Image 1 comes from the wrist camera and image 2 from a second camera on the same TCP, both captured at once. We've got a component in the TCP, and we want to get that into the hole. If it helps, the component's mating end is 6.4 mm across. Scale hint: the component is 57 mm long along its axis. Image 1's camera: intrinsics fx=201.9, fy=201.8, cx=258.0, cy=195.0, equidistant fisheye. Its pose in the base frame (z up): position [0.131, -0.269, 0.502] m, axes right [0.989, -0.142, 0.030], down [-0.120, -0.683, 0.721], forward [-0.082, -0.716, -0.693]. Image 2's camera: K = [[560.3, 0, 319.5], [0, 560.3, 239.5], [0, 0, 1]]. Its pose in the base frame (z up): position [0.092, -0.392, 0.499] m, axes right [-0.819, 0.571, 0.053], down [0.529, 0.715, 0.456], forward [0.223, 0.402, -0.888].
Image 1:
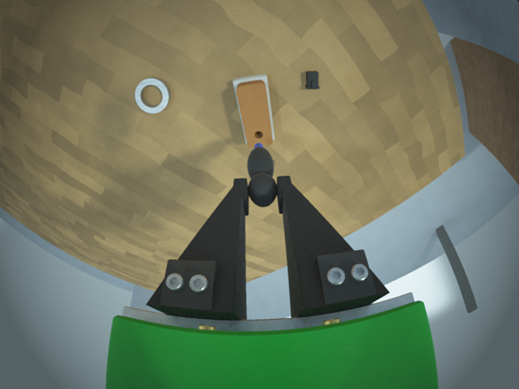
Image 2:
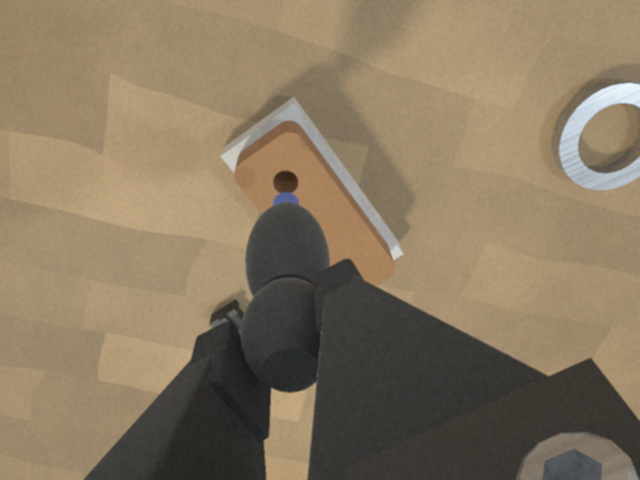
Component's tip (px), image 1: [258, 146]
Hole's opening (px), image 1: [258, 134]
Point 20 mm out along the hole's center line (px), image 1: [259, 148]
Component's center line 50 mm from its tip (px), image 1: [262, 192]
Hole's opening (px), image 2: [285, 182]
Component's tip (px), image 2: [285, 203]
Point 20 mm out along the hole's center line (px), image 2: [285, 213]
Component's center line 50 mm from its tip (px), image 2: [289, 340]
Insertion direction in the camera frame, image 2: [-0.05, -0.46, 0.89]
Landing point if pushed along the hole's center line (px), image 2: [286, 179]
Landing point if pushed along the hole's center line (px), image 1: [258, 135]
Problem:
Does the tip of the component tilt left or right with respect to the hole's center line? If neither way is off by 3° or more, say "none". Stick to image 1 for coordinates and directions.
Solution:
none
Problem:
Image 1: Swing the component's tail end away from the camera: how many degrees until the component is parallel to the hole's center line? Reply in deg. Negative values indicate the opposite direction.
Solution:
3.0
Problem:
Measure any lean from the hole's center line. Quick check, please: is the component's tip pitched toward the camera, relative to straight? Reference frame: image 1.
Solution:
No
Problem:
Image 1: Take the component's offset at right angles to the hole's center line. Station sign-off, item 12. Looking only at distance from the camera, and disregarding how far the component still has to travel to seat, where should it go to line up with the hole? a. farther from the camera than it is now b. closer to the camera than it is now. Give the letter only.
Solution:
b
